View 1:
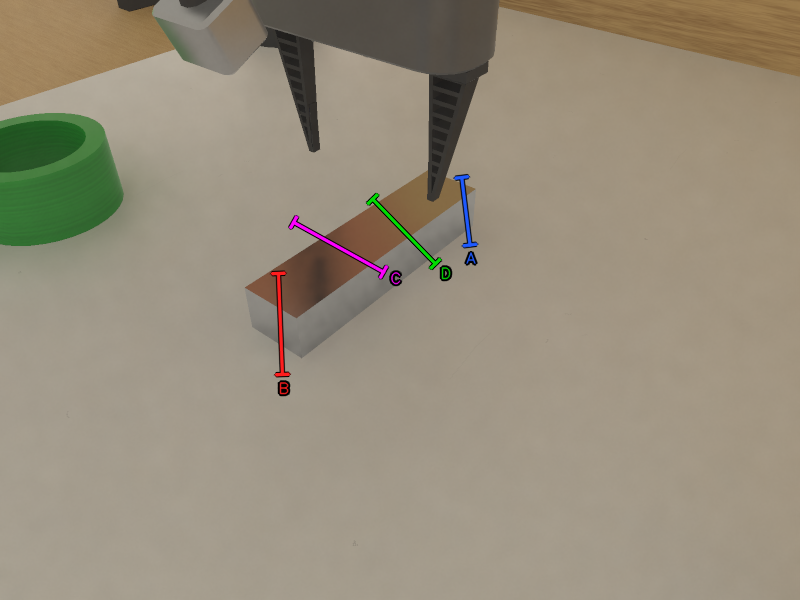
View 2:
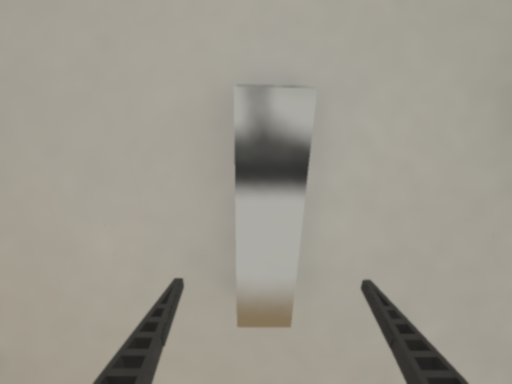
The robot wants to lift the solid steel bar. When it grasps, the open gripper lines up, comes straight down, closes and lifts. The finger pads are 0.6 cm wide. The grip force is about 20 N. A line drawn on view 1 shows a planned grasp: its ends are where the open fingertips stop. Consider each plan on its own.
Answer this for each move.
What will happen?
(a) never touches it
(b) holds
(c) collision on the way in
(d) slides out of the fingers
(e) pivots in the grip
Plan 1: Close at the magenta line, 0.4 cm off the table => c
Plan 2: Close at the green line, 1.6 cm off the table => e
